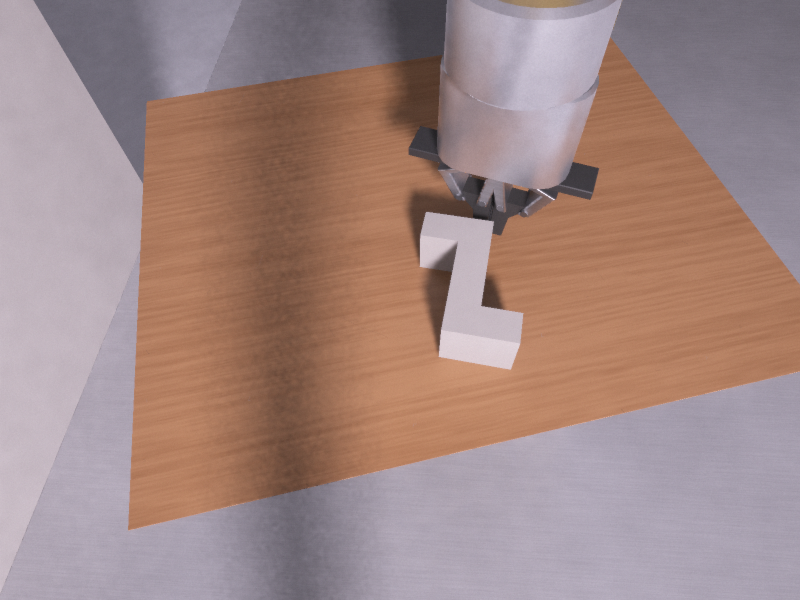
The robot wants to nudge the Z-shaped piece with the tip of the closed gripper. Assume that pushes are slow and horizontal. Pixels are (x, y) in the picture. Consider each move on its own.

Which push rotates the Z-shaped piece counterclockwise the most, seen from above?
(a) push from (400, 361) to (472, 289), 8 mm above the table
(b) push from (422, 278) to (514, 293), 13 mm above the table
(a)

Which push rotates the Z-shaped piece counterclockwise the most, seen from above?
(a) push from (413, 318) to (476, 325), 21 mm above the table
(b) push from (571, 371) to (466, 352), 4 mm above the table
(a)

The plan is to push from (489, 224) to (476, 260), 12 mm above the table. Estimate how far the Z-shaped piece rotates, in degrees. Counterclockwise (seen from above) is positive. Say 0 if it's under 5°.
0

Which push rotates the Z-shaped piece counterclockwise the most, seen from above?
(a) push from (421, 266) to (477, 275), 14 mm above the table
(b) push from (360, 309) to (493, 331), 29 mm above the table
(b)
